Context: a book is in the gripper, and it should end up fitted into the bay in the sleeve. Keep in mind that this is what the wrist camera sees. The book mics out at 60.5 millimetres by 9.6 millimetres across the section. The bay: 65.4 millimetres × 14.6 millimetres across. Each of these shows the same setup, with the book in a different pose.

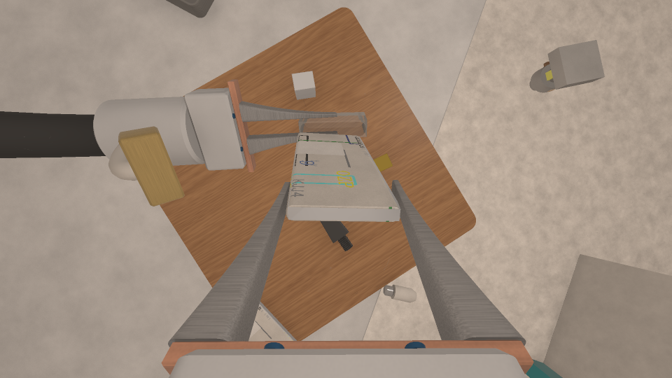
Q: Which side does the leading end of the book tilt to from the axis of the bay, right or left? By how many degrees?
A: left, 5°

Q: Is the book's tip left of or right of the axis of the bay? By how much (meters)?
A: left, 0.0033 m

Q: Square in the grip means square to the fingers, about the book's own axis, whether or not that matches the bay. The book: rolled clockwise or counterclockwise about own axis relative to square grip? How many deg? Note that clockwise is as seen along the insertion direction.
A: clockwise, 6°

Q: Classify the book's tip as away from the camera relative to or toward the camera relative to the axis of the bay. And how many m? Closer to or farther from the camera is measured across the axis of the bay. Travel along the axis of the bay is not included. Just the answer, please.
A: away, 0.0059 m

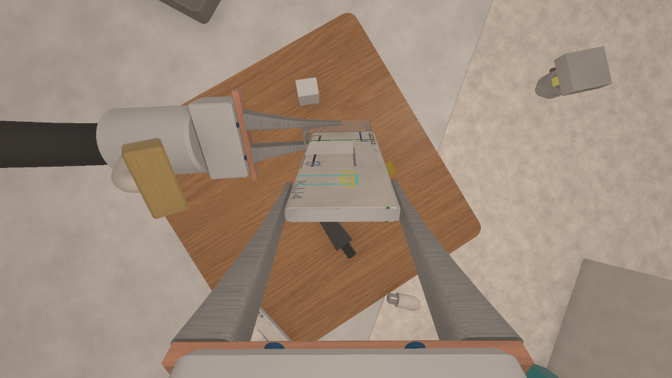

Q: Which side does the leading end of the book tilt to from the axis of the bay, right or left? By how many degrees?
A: right, 1°

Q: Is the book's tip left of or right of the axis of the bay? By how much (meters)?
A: right, 0.0049 m

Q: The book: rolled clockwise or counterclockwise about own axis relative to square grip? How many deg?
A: 0°

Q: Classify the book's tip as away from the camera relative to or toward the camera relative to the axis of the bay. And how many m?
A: toward, 0.0029 m

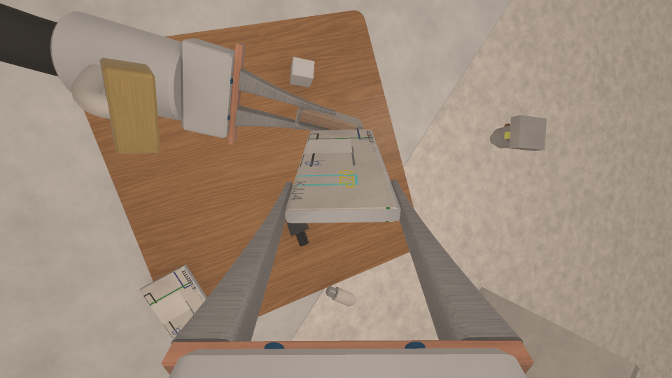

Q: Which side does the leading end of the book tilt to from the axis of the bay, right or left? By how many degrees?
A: right, 3°

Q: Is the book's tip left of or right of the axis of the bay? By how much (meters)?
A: right, 0.0104 m

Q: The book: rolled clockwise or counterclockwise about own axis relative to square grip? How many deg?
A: 0°

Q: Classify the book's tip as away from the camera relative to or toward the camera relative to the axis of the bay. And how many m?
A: away, 0.0047 m

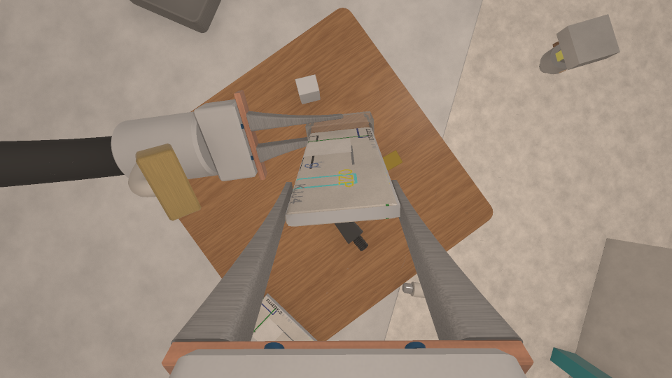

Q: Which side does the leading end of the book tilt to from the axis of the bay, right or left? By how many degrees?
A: 0°

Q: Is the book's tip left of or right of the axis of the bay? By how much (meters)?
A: right, 0.0002 m

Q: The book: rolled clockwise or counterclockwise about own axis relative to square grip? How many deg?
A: counterclockwise, 5°

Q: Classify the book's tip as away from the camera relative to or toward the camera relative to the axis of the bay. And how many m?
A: 0.0000 m

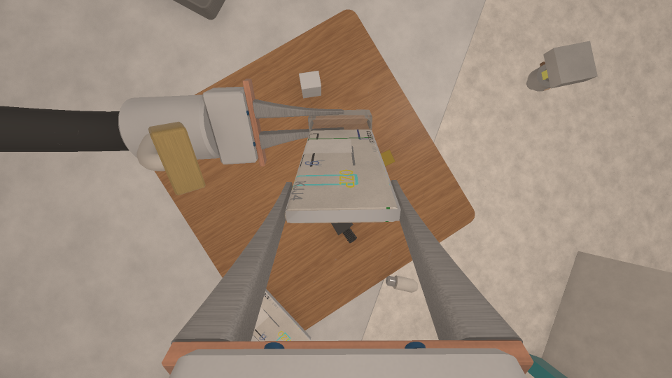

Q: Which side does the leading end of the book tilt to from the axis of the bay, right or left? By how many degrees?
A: 0°

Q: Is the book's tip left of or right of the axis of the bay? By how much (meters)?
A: 0.0000 m

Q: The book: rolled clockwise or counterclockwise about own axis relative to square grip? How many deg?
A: 0°

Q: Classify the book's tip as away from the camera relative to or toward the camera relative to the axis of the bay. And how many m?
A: 0.0000 m

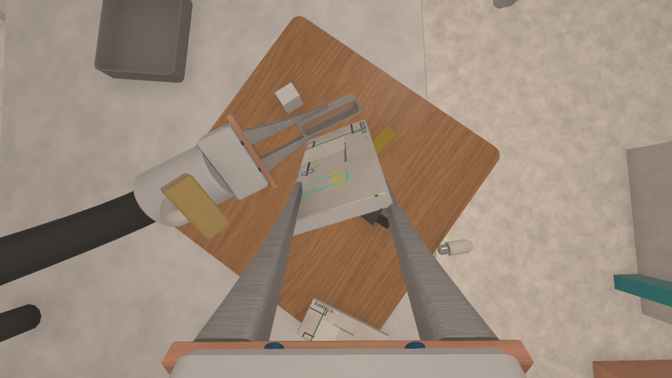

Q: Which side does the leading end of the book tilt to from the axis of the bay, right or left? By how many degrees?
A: right, 7°

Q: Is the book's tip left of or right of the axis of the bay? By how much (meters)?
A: right, 0.0033 m

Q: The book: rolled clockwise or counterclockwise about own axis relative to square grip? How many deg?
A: counterclockwise, 20°

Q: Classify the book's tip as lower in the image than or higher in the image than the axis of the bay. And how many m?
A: lower, 0.0088 m

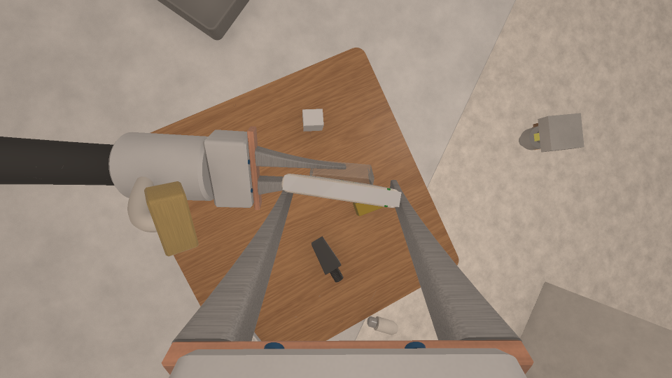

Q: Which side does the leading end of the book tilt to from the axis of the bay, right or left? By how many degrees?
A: 0°

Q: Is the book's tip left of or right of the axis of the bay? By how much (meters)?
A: right, 0.0003 m

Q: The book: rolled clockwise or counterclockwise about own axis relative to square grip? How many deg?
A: clockwise, 10°

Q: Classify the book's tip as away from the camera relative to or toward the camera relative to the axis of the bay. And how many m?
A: toward, 0.0030 m

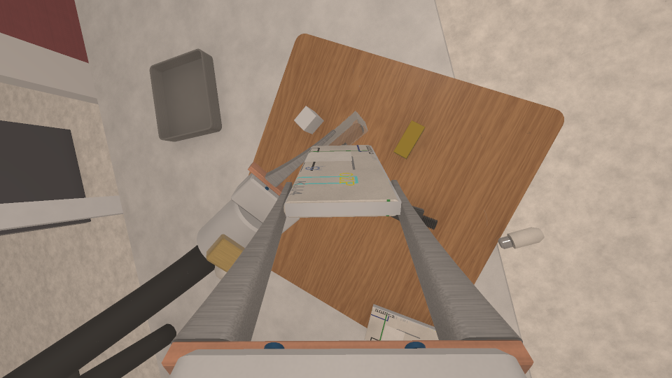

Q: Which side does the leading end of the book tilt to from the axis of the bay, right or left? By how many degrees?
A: 0°

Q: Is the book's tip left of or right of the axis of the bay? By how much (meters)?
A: right, 0.0028 m

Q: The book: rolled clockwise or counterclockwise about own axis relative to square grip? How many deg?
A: 0°

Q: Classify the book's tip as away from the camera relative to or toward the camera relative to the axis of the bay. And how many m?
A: toward, 0.0025 m
